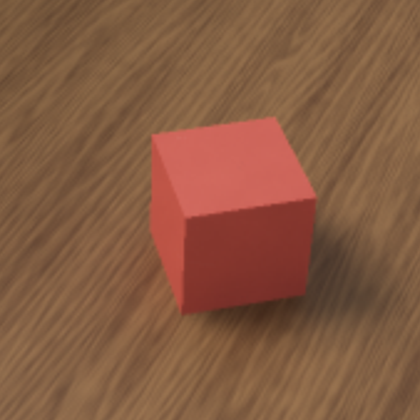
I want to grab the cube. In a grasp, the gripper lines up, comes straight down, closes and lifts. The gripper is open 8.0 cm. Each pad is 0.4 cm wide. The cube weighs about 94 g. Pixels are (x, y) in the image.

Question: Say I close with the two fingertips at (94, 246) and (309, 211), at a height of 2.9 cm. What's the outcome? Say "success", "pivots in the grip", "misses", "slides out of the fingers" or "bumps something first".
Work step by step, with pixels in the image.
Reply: Way in: clear.
The fingers overlap it by 1.8 cm from their tips.
Width at the pads: 4.6 cm
Once gripped, the pads press on it about 5° from head-on.
Weight: about 94 g
Center of mass: (228, 215), 1.1 cm horizontally from the middle of where it's gripped
The pads can hold that.
Answer: success
